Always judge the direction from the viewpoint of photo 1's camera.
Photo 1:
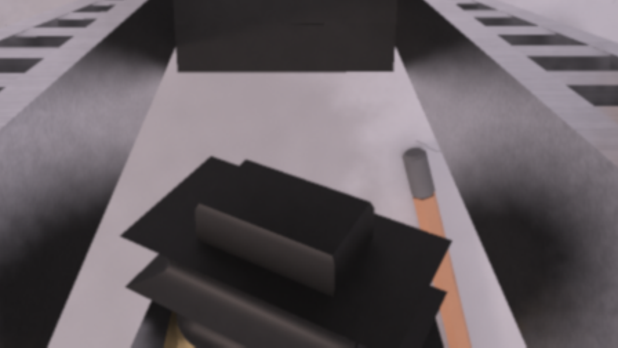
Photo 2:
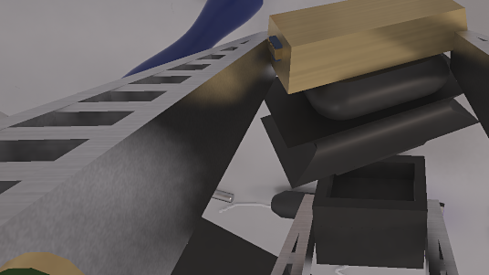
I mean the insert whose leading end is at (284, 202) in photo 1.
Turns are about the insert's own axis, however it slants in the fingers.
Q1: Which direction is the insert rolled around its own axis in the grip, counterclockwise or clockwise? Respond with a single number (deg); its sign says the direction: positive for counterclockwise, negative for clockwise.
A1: -25
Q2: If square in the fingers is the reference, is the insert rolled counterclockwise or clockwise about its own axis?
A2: Clockwise
